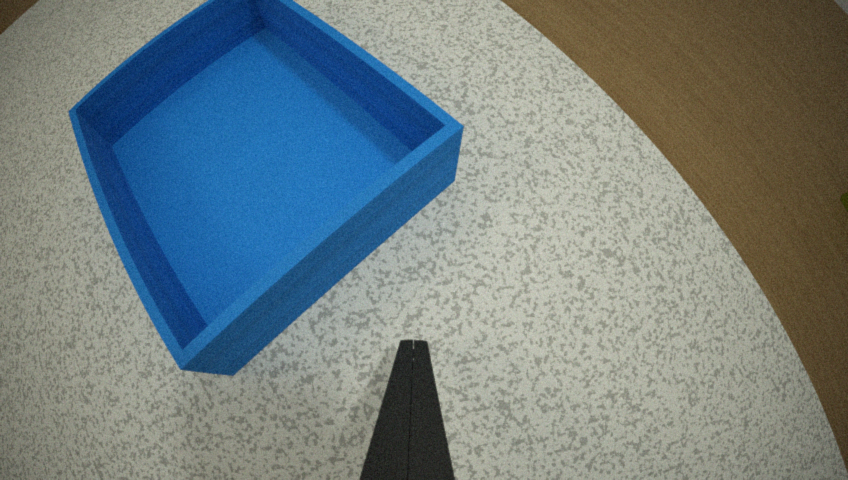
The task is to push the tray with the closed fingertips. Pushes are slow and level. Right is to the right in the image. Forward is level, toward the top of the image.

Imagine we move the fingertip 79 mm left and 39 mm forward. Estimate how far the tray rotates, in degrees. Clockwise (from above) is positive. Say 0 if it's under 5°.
21

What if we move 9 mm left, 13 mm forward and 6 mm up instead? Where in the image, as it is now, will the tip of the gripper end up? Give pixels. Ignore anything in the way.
(381, 301)

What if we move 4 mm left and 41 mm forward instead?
(403, 220)

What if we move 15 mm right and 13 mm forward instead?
(463, 303)
